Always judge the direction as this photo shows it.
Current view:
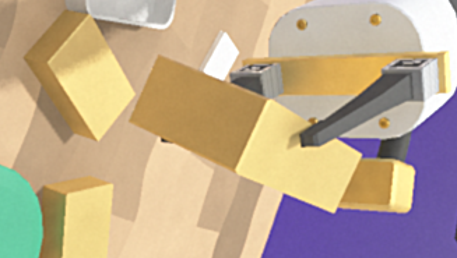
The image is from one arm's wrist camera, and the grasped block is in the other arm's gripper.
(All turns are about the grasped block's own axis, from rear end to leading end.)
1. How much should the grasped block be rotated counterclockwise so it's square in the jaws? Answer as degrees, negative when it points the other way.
19
